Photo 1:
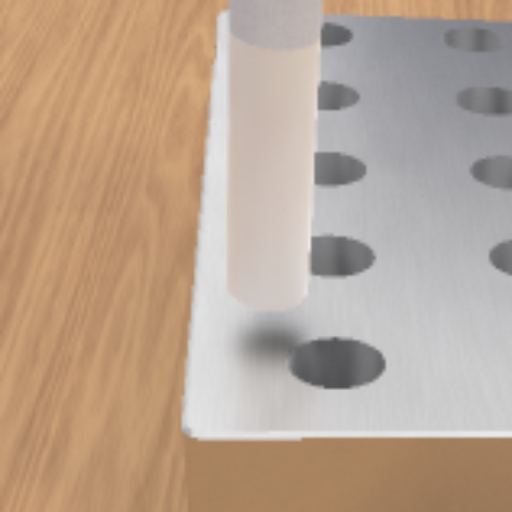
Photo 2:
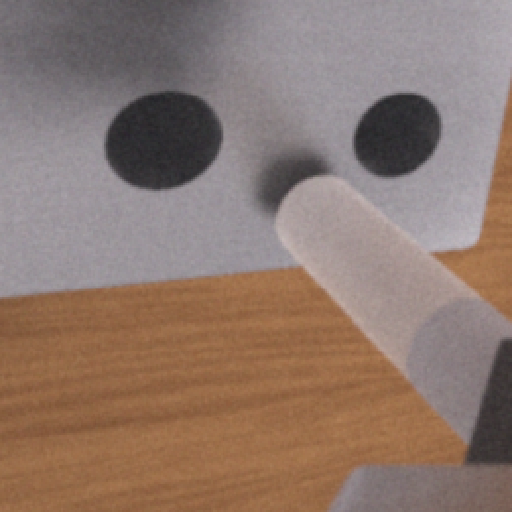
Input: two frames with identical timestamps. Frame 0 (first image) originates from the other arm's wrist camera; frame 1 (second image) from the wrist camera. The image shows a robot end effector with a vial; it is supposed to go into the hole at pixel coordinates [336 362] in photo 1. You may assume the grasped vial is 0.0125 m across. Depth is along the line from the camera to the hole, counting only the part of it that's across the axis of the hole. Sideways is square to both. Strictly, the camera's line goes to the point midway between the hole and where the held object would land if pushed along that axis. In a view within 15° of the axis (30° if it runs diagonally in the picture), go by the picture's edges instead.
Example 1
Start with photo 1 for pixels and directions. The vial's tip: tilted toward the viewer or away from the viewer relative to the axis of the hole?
Away
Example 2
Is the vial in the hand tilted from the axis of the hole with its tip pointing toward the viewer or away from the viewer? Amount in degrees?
3° away
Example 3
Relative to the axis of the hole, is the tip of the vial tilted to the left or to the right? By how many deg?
3° left
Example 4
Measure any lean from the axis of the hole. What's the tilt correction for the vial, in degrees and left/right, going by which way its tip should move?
3° right
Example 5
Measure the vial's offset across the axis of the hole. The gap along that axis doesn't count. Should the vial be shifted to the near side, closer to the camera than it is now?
Yes
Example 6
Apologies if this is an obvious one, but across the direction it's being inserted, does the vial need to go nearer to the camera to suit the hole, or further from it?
nearer
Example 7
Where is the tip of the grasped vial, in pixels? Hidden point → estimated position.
(267, 291)
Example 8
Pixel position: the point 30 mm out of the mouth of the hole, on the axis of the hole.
(335, 176)
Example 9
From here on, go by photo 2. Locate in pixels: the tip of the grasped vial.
(314, 212)
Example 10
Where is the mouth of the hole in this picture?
(398, 135)
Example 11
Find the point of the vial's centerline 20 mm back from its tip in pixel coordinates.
(374, 269)
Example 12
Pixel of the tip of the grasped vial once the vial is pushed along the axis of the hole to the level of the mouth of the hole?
(305, 200)
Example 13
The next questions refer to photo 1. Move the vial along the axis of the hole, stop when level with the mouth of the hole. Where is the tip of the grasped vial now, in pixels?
(268, 317)
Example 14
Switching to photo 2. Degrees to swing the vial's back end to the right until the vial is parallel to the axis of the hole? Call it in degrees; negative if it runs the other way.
-4
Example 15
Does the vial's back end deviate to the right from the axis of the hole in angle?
Yes
